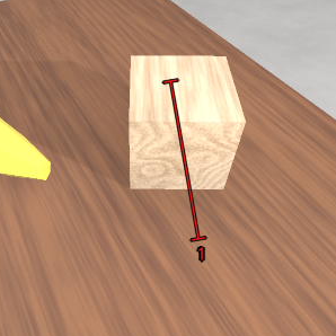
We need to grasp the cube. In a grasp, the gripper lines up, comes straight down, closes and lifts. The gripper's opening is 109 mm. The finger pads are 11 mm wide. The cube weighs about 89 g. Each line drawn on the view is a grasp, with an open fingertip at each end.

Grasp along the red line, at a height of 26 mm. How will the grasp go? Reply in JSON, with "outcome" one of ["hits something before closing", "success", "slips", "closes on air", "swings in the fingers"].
{"outcome": "success"}
